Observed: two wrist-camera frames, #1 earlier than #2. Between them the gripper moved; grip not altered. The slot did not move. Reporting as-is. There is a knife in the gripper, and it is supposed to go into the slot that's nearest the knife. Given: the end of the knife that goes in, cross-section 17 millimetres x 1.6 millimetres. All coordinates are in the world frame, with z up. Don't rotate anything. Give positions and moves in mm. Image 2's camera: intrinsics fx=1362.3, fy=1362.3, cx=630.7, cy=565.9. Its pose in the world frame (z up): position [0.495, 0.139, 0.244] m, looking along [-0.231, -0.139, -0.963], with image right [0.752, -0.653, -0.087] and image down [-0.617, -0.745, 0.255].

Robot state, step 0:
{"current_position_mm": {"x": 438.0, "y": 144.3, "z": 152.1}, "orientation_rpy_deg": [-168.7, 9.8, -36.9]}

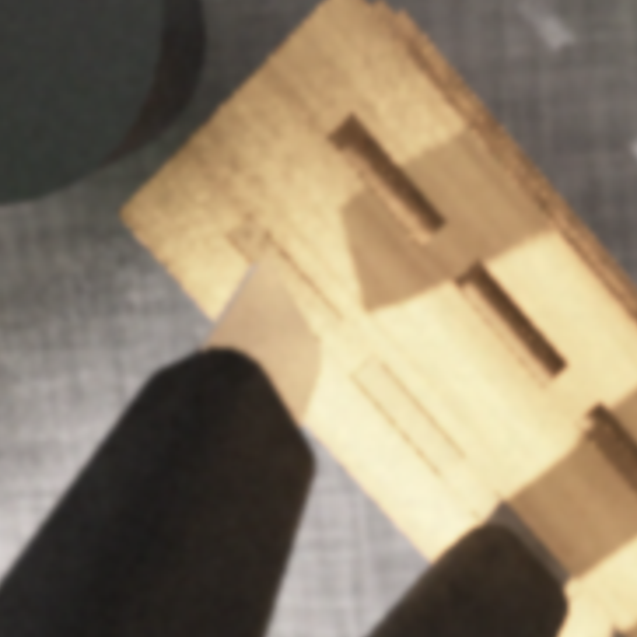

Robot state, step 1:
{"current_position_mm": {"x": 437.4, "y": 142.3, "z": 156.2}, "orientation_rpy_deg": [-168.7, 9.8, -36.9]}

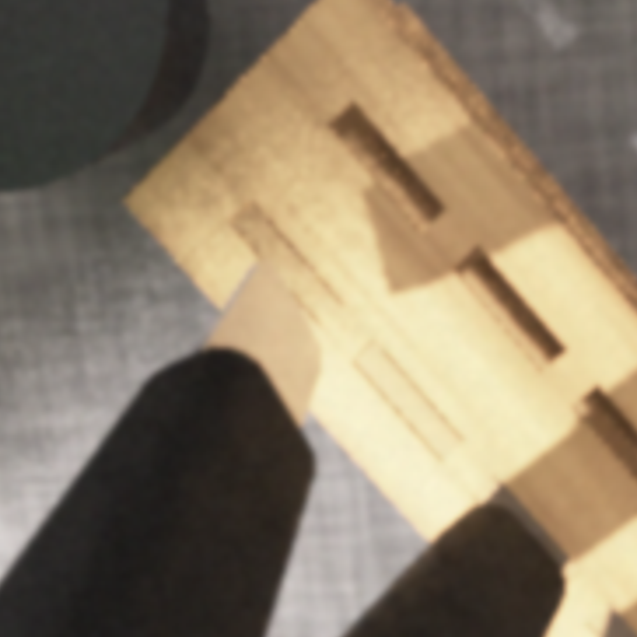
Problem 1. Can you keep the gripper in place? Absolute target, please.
{"x": 437.4, "y": 142.3, "z": 156.2}
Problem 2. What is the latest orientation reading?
[-168.7, 9.8, -36.9]
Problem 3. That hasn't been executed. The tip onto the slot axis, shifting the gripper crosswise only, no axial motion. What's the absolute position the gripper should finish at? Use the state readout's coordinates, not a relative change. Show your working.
Now at {"x": 437.4, "y": 142.3, "z": 156.2}
Move by {"x": -0.6, "y": 7.4, "z": 0.0}
x: 437.4 - 0.6 = 436.8
y: 142.3 + 7.4 = 149.7
z: 156.2 + 0.0 = 156.2
=> {"x": 436.8, "y": 149.7, "z": 156.2}
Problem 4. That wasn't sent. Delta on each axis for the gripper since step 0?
{"x": -0.6, "y": -2.0, "z": 4.1}
